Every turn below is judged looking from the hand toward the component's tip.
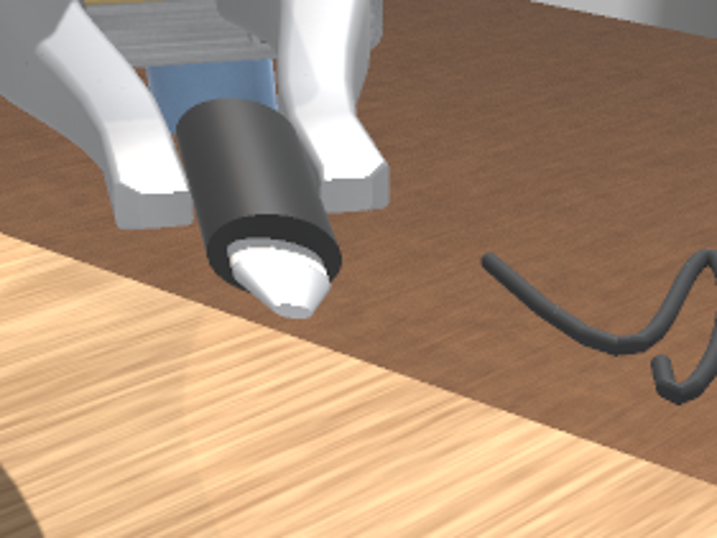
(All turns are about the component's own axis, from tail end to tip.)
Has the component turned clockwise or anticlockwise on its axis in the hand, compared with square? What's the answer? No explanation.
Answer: Anticlockwise

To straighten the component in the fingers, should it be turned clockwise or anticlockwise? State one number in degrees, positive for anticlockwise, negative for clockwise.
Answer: -16

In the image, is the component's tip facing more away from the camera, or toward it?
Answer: Toward
